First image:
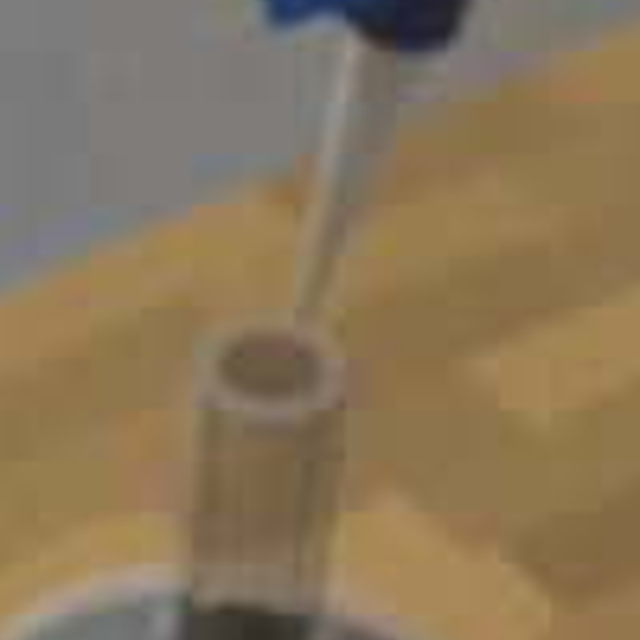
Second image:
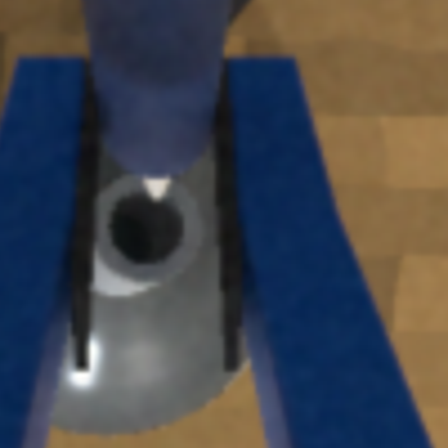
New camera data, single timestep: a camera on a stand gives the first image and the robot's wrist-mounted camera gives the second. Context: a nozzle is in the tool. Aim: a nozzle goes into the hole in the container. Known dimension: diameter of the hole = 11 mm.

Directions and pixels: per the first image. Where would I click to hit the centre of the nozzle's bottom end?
[299, 324]
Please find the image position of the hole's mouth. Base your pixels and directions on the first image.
[271, 366]
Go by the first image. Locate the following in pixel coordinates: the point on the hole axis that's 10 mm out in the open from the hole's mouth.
[279, 292]
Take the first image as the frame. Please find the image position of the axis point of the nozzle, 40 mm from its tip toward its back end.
[397, 14]
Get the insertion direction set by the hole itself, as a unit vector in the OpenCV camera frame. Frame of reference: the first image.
[-0.07, 0.66, 0.75]
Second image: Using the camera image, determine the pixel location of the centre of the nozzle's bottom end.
[156, 193]
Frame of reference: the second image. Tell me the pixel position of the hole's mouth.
[146, 226]
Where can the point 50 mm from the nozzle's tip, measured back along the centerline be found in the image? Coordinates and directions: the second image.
[156, 103]
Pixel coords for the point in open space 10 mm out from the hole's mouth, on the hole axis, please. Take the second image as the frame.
[155, 220]
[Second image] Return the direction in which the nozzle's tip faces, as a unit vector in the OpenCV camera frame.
[0.00, 0.28, 0.96]
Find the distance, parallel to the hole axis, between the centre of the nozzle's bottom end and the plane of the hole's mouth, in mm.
8.8 mm
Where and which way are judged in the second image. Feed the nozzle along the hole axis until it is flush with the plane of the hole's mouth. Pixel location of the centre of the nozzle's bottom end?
[149, 199]
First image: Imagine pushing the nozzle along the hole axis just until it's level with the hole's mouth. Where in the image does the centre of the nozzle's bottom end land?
[291, 388]
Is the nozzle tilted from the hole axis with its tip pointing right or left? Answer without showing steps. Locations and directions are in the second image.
Right
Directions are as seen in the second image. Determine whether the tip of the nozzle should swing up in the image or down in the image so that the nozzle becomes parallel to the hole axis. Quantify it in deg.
Up, 5°
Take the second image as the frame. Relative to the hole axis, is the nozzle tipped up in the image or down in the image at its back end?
Up
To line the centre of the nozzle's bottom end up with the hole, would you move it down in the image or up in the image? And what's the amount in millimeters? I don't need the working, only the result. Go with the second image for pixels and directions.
Down, 3.9 mm
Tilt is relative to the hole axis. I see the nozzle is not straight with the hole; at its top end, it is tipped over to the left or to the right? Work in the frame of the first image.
It is tipped to the right.
